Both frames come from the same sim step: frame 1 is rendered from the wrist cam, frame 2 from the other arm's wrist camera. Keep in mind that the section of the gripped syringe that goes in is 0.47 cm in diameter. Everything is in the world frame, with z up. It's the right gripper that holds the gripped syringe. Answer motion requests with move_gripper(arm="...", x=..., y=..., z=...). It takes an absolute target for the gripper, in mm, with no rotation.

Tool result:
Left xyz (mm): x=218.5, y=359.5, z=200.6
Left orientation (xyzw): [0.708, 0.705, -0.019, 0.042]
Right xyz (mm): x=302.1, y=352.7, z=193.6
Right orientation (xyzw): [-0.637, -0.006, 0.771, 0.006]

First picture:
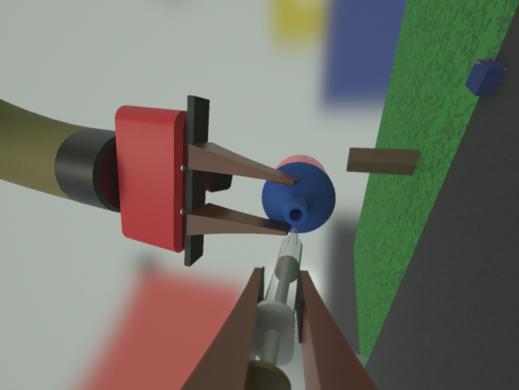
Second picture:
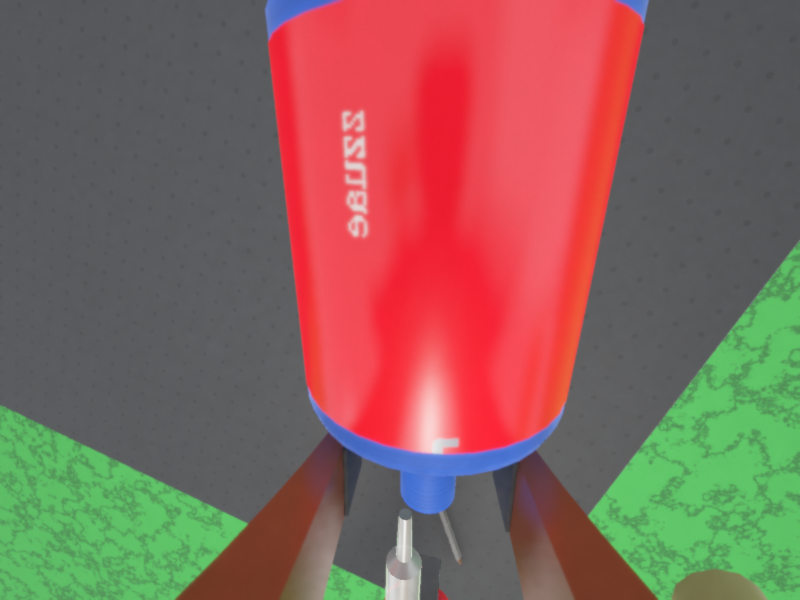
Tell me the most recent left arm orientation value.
[0.708, 0.705, -0.019, 0.042]
